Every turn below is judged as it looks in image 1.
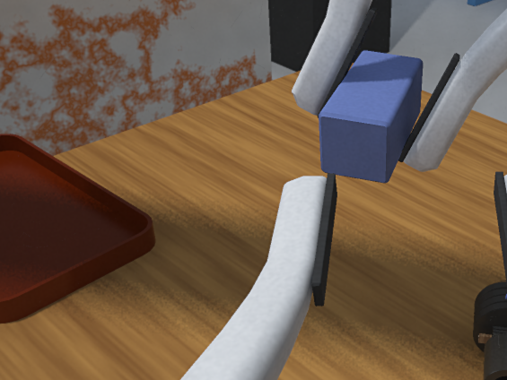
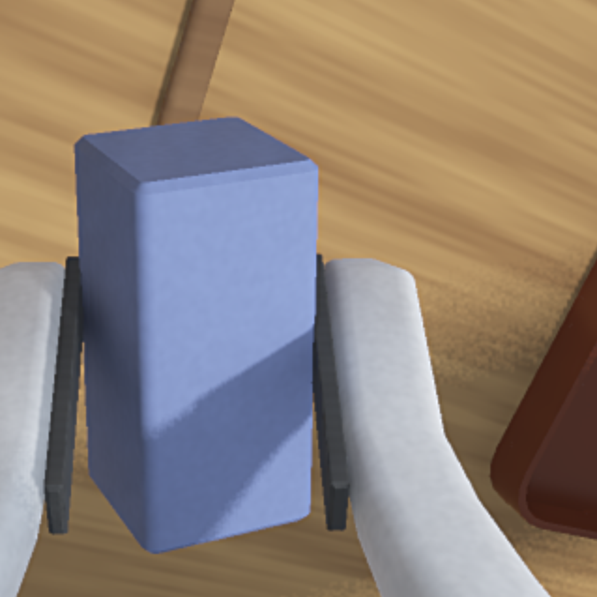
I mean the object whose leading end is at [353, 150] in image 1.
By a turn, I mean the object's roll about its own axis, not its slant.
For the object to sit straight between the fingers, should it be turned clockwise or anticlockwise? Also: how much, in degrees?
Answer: clockwise, 23°
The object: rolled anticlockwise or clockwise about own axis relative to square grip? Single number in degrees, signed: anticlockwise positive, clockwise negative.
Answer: +23
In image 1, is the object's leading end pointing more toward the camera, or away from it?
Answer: toward
